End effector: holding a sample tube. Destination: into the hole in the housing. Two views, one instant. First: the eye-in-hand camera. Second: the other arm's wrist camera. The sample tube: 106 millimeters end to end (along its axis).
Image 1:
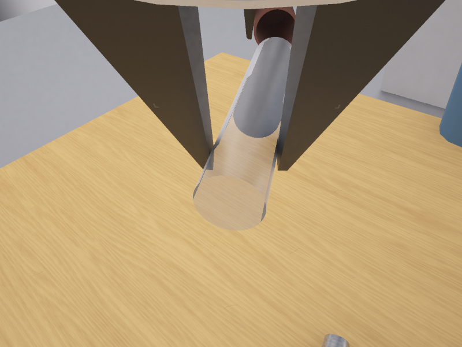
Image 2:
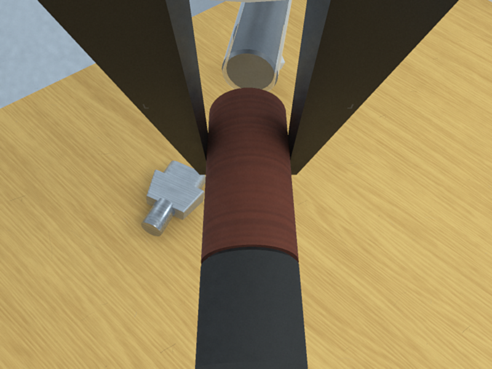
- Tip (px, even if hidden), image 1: (275, 57)
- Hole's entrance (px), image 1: (276, 30)
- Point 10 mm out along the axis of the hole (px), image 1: (277, 37)
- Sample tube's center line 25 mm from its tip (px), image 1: (268, 78)
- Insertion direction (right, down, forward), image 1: [0.03, -0.64, 0.77]
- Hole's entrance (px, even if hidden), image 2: (247, 116)
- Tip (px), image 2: (249, 75)
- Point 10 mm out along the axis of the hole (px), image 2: (247, 93)
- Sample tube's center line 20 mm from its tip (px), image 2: (257, 41)
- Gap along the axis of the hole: 24.4 mm
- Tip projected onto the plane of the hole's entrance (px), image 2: (250, 127)
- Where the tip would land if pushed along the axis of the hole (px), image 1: (272, 40)
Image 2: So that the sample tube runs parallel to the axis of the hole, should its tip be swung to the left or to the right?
Right
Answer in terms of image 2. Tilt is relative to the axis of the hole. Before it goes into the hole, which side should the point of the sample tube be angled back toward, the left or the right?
It should be angled back toward the right.
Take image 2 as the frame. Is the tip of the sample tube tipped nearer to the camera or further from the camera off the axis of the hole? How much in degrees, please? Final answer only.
2° nearer
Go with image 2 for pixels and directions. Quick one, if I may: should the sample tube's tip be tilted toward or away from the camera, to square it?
Away
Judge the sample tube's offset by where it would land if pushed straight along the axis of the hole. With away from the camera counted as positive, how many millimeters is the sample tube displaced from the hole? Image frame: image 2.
5.3 mm
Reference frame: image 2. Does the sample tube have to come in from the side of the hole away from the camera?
Yes
